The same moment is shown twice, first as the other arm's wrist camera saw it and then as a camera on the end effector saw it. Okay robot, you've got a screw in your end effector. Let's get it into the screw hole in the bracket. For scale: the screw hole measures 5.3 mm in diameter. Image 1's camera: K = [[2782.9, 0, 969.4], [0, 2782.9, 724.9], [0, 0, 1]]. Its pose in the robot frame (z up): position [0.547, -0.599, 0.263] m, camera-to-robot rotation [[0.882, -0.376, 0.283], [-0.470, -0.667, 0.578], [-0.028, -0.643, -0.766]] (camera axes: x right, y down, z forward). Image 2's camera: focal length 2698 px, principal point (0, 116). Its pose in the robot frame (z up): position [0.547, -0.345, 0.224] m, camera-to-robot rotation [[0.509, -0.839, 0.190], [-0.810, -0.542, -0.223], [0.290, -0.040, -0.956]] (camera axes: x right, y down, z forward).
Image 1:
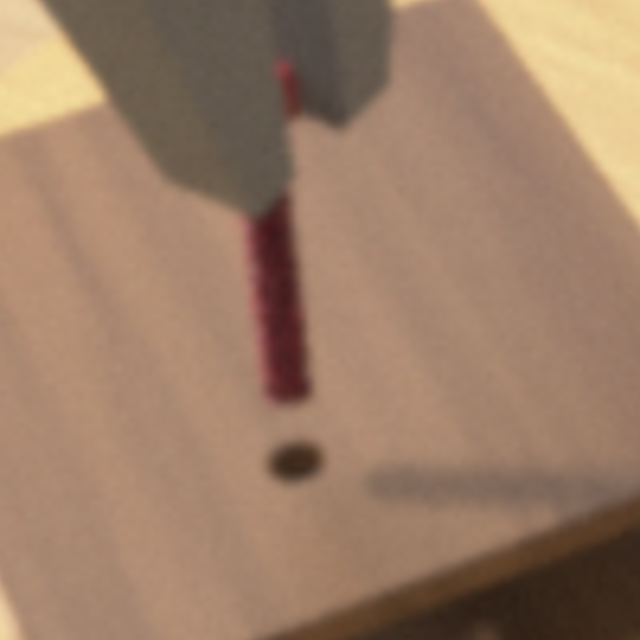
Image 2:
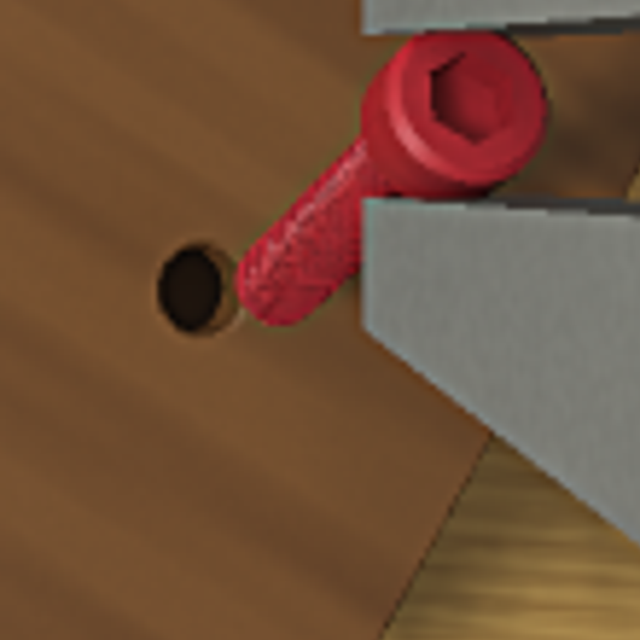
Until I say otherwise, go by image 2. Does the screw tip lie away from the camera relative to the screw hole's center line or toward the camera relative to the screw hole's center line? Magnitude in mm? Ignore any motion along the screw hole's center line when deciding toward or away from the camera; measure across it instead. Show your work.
Image 2: tip at (276, 285), screw hole at (204, 290)
Image 1: tip at (288, 396), screw hole at (296, 460)
Let g be the gap along the axis, d the offset away from image 2's camera, and s the offset downward in image 2
s ≈ -0.5 mm
In image 2 it looks 4.0 mm out along the axis: 0.36 g + 0.93 d = 4.0
In image 1 it looks 6.0 mm out along the axis: 0.74 g - 0.54 d - 0.4 s = 6.0
Solving: g = 8.6 mm, d = 1.0 mm
=> away, 1.0 mm

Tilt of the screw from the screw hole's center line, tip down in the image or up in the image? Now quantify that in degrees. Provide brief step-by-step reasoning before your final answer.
Tip at (276, 285)
30 mm back along its center line: (457, 111)
If it were straight, that would be at (532, 298)
The difference has a component of 183.0 px up in the image
At about 21.96 px/mm, that's 183.0 / 21.96 = 8.3 mm
Its tail end leans asin(8.3 / 30) = 16° that way, so its tip points down in the image
=> down, 16°

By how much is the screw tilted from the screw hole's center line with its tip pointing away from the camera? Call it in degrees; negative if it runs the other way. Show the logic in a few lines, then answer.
Tip at (276, 285)
30 mm back along its center line: (457, 111)
If it were straight, that would be at (532, 298)
The difference has a component of 69.0 px toward the camera
At about 19.87 px/mm, that's 69.0 / 19.87 = 3.5 mm
Its tail end leans asin(3.5 / 30) = 7° that way, so its tip points away from the camera
=> 7
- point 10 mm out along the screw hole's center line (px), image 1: (273, 384)
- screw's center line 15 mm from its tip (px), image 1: (271, 248)
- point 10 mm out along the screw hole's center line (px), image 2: (270, 294)
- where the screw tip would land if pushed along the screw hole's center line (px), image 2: (220, 282)
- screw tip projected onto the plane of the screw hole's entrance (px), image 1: (307, 461)
